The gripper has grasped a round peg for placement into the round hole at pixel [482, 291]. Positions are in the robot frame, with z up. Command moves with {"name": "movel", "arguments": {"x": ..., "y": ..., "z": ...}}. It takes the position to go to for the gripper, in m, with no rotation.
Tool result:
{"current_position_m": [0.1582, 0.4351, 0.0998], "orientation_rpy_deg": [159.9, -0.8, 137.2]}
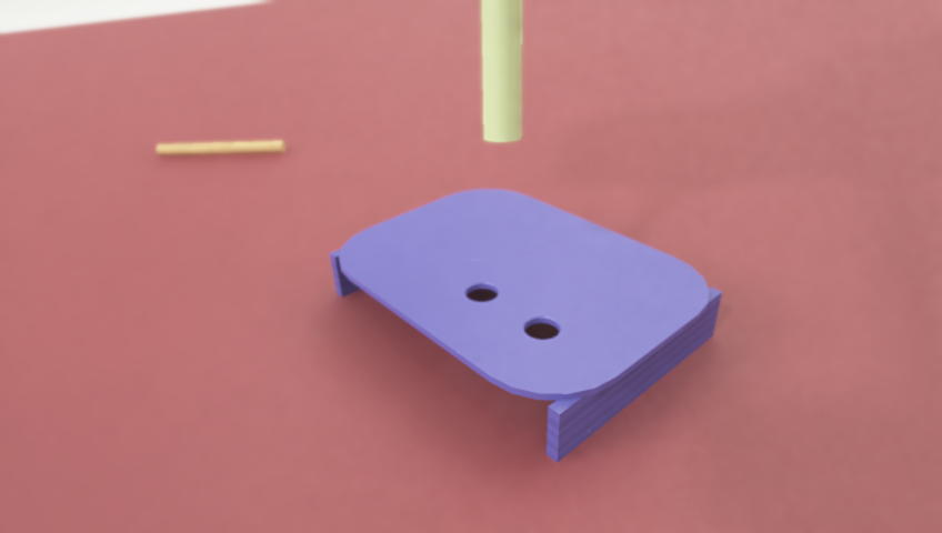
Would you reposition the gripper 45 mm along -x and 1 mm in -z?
{"name": "movel", "arguments": {"x": 0.1132, "y": 0.4351, "z": 0.0988}}
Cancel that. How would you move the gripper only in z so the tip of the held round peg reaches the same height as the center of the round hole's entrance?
{"name": "movel", "arguments": {"x": 0.1582, "y": 0.4351, "z": 0.0570}}
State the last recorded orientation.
[159.9, -0.8, 137.2]
